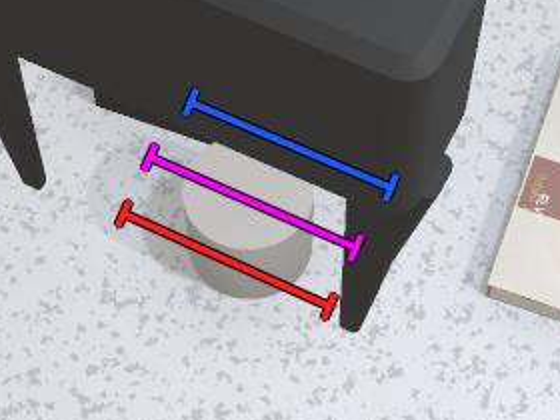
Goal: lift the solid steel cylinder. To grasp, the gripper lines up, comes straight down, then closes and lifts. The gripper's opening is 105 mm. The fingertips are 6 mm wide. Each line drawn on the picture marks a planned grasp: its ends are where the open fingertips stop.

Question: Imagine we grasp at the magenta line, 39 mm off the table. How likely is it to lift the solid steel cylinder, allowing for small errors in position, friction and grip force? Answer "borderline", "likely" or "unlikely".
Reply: likely
